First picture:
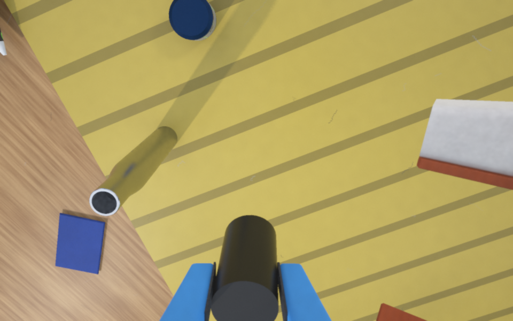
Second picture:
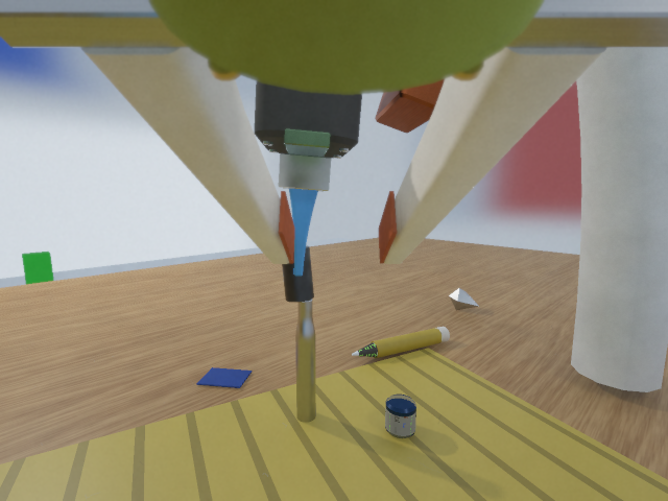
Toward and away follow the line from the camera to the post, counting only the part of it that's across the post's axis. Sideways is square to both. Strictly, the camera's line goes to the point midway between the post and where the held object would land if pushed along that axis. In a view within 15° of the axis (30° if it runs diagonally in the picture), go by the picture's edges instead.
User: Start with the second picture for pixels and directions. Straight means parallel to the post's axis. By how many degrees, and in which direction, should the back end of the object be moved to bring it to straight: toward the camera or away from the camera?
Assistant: 3°, toward the camera

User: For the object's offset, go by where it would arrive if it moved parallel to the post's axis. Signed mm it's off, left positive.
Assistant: 3.6 mm

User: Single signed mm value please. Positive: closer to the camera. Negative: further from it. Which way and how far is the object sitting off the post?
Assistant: 56.1

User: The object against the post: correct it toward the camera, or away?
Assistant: away

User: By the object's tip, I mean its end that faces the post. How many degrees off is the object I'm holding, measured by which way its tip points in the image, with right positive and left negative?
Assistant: 5°
